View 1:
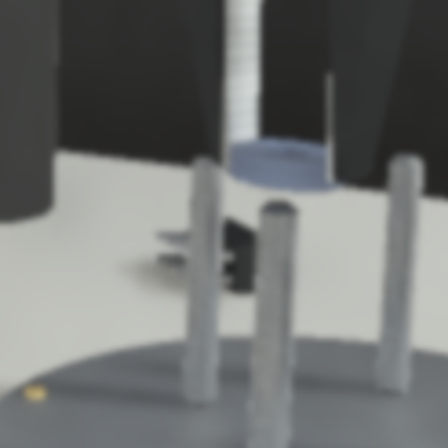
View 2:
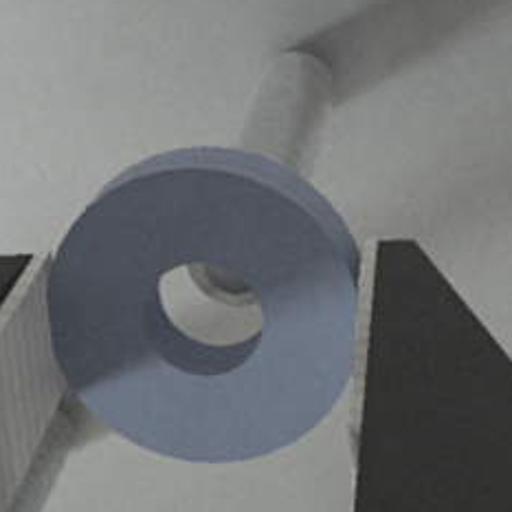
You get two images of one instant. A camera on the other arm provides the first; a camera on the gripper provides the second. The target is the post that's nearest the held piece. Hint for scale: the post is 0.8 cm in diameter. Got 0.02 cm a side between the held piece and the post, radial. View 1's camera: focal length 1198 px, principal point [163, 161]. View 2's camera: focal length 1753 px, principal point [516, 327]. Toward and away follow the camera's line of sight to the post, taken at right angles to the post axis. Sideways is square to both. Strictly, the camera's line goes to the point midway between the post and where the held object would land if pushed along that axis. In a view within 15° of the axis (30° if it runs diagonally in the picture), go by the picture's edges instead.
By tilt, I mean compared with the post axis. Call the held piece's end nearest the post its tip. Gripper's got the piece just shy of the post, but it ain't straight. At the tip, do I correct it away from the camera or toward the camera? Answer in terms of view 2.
Away
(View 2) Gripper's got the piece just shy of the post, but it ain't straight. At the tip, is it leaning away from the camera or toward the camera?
Toward
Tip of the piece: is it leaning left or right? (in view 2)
Right.
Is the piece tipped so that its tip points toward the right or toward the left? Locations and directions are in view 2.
Its tip points toward the right.
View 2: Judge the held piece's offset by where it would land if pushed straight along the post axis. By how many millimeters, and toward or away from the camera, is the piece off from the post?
0.9 mm away from the camera.
